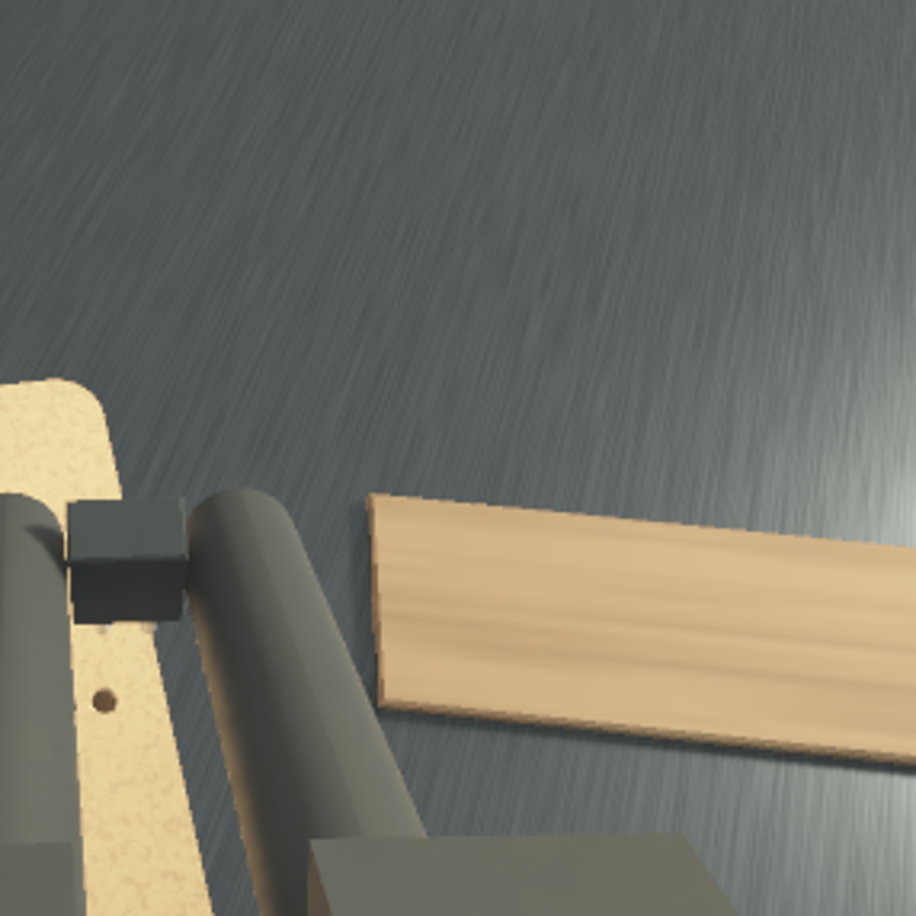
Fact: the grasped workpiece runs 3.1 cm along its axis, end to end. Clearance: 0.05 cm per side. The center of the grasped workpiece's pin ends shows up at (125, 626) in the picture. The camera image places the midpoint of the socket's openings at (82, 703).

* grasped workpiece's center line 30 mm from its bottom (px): (126, 530)
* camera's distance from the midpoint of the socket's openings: 18.4 cm
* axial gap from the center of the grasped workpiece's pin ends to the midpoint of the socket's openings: 0.0188 m
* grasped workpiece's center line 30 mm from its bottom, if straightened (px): (147, 487)
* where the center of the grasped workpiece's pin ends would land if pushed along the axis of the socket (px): (114, 694)

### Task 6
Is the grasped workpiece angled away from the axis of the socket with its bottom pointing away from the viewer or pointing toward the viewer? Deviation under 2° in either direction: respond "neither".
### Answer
away

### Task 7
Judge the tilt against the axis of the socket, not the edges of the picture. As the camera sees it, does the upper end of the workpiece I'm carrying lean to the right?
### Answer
No

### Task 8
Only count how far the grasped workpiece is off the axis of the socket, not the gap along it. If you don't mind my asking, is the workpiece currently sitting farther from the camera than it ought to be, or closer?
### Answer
farther

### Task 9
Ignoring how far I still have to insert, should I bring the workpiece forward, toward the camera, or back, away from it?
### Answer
I should bring it forward.

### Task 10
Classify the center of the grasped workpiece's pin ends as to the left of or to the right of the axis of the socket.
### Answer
right

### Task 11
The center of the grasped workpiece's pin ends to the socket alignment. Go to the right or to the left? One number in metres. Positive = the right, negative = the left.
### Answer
-0.0036

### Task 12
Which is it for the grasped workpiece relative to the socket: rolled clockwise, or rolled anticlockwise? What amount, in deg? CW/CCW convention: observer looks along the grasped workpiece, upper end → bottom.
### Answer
clockwise, 7.7°

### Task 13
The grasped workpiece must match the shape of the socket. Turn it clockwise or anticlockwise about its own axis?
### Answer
anticlockwise

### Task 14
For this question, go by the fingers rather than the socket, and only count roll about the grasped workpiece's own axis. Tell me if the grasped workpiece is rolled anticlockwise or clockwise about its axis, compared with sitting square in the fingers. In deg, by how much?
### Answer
anticlockwise, 0.2°
